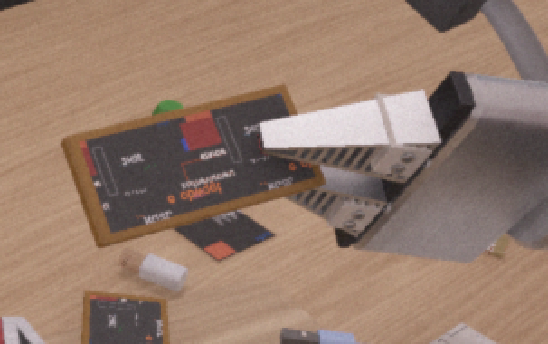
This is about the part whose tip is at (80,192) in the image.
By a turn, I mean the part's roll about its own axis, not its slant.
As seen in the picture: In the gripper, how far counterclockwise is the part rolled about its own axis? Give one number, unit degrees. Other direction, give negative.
-20

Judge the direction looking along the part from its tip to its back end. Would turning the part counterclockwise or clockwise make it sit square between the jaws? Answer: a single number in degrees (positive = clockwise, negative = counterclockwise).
-20
